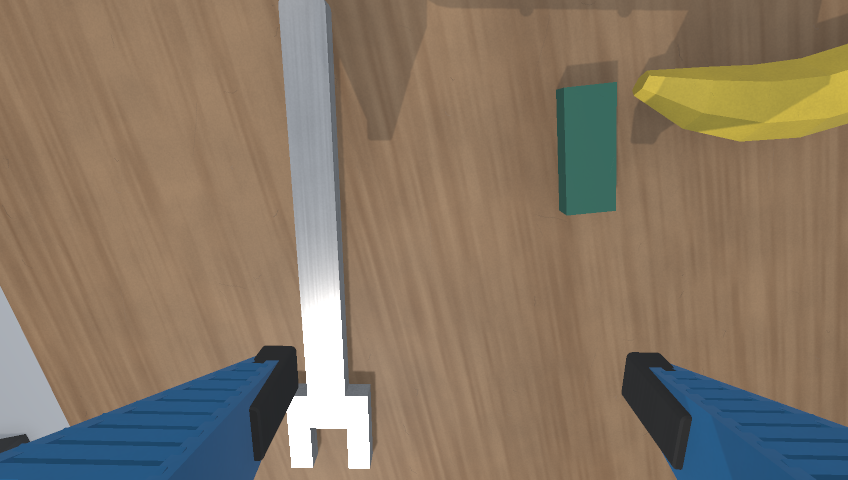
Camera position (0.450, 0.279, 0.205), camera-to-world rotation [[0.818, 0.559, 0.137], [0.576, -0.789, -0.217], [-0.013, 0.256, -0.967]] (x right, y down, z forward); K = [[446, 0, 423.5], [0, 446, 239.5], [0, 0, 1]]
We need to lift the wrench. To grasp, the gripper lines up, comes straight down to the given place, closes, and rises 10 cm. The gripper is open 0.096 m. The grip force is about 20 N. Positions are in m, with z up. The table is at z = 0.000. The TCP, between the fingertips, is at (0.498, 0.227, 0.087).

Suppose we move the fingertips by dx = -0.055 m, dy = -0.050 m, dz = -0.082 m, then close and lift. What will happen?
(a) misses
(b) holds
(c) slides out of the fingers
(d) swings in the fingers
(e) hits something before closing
b
